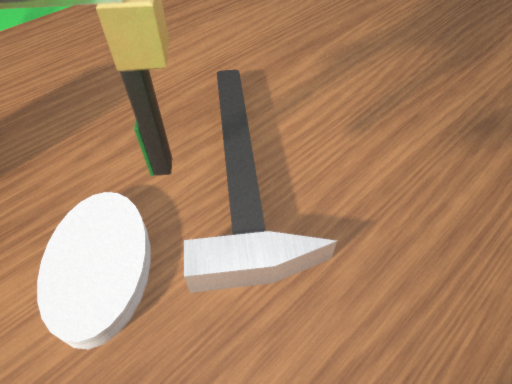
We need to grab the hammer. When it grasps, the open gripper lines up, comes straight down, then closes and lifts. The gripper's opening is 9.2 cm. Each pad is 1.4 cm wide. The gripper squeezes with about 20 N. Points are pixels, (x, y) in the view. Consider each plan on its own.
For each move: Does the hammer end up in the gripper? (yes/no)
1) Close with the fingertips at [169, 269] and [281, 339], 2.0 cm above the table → no
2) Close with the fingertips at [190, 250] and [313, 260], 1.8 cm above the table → no
